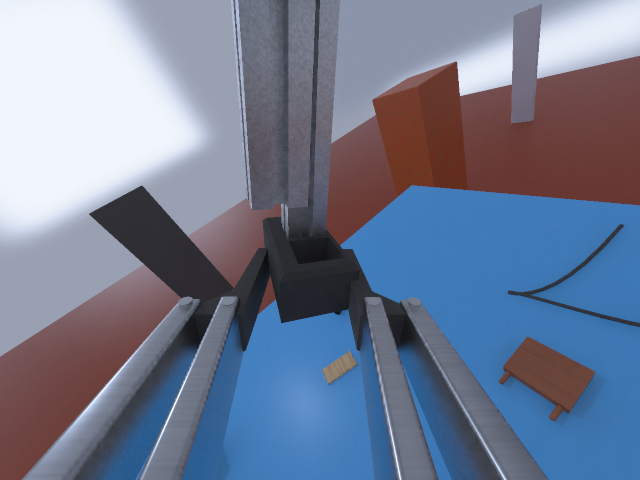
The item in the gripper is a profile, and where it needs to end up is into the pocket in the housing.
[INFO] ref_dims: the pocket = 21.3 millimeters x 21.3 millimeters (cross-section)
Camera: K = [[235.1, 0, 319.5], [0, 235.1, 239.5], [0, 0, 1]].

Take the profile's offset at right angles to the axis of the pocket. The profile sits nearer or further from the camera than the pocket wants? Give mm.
Nearer, 6.6 mm.
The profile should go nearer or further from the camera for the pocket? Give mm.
Further, 6.6 mm.
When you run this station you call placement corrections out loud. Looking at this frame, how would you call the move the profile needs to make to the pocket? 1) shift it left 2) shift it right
2
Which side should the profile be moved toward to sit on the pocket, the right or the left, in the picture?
right
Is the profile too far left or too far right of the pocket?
left
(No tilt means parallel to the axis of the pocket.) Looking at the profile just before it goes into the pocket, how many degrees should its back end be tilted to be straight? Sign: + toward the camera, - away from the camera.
+2°
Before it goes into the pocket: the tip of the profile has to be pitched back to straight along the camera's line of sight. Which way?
Away from the lens
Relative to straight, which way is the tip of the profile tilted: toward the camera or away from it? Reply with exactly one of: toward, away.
toward
